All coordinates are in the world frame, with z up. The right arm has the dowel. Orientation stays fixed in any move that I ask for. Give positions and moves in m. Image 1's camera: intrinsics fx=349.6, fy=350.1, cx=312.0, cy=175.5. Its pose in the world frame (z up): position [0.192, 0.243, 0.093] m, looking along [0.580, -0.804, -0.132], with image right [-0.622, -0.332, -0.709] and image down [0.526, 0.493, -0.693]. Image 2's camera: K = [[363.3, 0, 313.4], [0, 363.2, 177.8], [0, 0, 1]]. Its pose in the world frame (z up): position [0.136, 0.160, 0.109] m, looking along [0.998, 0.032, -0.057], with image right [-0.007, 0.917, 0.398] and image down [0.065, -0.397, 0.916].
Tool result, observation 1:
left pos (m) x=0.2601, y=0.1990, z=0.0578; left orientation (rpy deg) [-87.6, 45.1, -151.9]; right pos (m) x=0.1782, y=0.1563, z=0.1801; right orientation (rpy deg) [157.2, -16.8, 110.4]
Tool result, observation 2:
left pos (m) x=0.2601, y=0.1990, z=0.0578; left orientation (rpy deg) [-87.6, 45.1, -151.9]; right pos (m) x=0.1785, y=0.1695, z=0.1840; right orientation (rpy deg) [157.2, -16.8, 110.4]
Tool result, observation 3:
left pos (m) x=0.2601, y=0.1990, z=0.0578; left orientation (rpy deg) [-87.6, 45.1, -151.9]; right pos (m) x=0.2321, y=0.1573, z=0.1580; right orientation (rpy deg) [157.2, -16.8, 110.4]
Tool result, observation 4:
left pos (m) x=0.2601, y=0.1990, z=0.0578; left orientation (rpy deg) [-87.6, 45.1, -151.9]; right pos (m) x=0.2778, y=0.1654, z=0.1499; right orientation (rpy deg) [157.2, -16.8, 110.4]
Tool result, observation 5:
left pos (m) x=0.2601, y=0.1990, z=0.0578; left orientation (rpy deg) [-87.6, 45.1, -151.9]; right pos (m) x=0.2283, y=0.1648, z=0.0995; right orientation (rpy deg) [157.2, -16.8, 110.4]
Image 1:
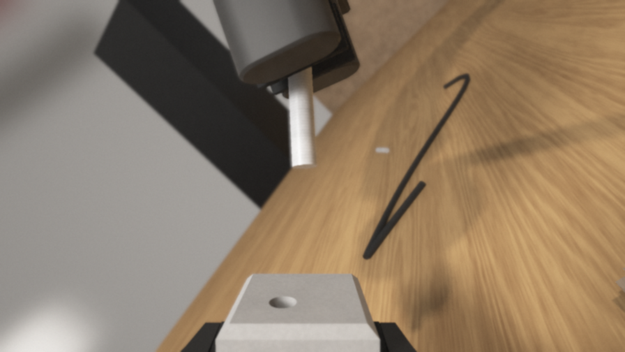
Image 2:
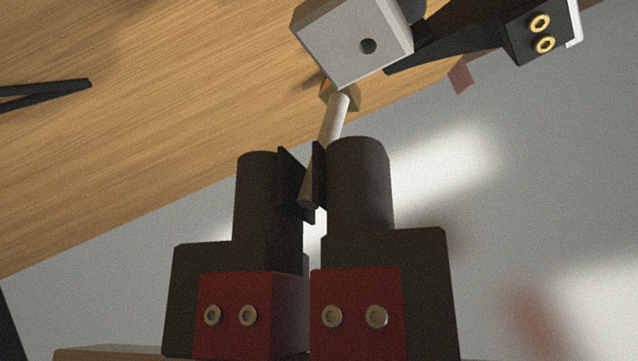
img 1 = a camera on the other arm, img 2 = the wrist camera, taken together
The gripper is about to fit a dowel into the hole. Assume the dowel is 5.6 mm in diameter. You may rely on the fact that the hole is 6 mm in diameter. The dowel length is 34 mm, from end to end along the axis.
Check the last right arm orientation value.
[157.2, -16.8, 110.4]

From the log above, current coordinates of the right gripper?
x=0.2283, y=0.1648, z=0.0995

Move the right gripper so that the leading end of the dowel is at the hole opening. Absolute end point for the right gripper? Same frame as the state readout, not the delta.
x=0.2445, y=0.1836, z=0.0830

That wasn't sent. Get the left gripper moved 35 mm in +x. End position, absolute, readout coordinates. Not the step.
x=0.2951, y=0.1990, z=0.0578
